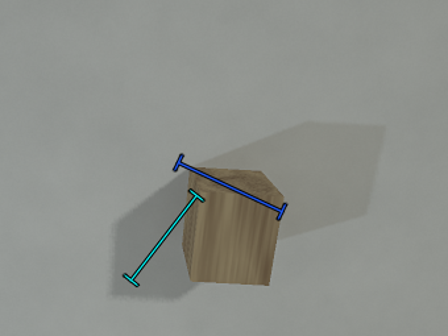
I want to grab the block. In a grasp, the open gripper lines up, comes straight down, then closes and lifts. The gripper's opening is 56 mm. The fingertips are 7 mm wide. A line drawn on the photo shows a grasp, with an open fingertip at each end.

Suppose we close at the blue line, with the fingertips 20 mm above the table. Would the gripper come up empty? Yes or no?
No
